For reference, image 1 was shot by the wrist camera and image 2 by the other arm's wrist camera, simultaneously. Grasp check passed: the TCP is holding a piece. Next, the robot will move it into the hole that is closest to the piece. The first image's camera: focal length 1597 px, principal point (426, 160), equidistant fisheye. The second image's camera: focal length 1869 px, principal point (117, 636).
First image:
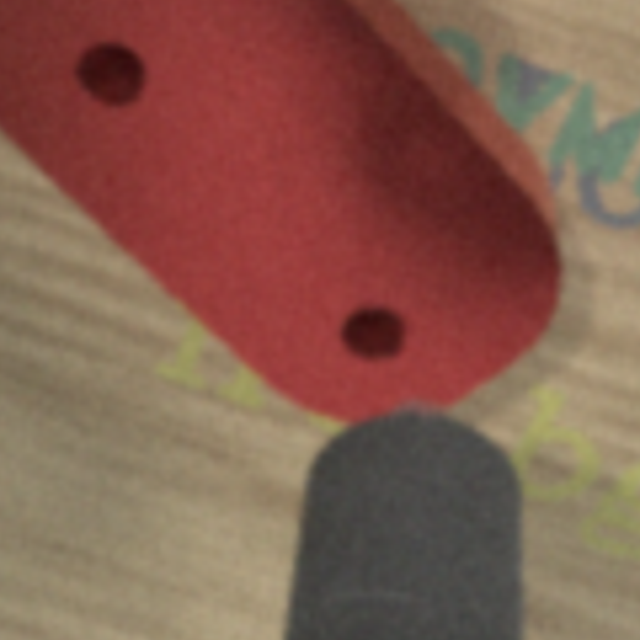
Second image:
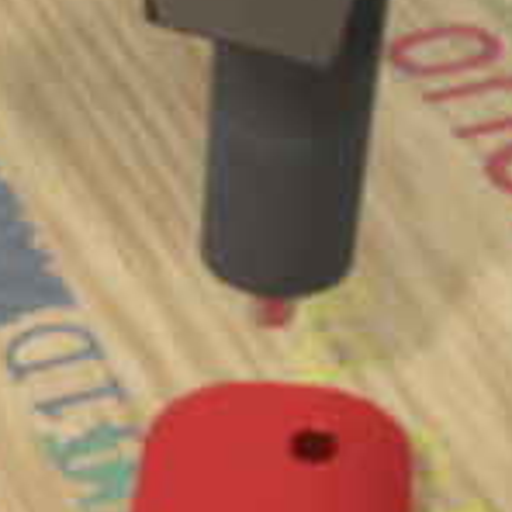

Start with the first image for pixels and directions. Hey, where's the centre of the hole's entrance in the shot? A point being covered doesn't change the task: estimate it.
(374, 334)
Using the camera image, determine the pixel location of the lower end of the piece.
(417, 427)
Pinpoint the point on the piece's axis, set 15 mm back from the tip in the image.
(408, 571)
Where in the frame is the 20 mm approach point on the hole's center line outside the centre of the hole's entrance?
(362, 487)
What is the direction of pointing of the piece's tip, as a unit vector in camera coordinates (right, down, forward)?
[0.03, -0.50, 0.87]
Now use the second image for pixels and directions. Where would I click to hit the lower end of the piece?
(270, 313)
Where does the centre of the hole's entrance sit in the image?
(313, 445)
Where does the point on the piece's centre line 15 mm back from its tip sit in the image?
(283, 185)
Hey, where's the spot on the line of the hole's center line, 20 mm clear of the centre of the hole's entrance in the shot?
(325, 294)
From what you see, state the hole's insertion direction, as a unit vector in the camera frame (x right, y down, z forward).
[0.02, 0.66, 0.75]
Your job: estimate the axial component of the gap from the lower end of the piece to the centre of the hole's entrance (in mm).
17.2
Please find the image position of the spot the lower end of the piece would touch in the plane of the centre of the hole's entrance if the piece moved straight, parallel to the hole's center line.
(264, 442)
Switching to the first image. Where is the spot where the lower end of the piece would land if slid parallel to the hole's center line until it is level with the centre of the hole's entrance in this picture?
(421, 299)
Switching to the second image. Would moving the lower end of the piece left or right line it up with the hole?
right
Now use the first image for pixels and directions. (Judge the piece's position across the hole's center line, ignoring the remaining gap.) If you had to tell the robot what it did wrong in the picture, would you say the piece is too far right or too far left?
I'd say it's too far right.
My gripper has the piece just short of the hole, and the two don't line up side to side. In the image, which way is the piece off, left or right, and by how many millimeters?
Right, 3.8 mm
